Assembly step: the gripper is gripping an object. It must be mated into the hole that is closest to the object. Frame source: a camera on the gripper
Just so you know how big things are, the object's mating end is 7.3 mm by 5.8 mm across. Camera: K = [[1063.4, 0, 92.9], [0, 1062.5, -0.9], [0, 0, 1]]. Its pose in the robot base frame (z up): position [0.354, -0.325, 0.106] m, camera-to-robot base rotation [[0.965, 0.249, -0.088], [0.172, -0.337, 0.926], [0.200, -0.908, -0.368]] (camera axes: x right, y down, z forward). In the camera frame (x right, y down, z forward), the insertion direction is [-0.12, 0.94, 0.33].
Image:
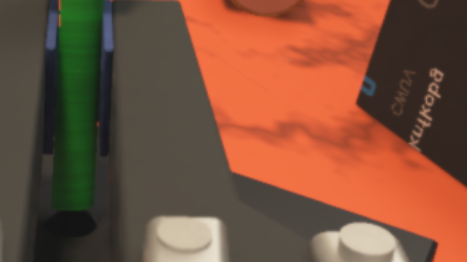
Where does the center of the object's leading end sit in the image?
(67, 202)

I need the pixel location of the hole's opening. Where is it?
(68, 220)

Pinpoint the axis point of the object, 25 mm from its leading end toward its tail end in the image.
(75, 18)

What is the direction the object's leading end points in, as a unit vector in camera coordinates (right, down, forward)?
[-0.05, 1.00, 0.09]

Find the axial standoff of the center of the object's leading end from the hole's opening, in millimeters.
3 mm

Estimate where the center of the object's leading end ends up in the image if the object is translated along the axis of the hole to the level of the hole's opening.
(64, 222)

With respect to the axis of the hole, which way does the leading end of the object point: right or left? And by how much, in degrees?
Right, 5 deg

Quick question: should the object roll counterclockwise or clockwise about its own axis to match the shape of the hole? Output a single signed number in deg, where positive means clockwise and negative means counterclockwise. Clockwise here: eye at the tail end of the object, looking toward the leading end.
+27

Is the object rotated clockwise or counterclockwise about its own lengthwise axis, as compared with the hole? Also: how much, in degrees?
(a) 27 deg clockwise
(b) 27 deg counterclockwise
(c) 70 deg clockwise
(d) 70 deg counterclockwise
b

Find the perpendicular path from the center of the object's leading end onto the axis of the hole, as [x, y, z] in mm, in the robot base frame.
[0.4, 0.7, 0.0]

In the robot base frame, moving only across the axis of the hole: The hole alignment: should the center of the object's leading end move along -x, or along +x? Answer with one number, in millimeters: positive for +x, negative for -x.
0

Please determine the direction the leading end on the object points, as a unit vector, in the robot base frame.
[0.19, -0.26, -0.94]

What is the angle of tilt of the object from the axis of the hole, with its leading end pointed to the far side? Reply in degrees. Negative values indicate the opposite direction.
-14

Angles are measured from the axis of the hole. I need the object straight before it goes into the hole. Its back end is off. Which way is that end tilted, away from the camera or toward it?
Away from the camera.

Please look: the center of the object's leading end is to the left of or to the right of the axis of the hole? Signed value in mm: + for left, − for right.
0
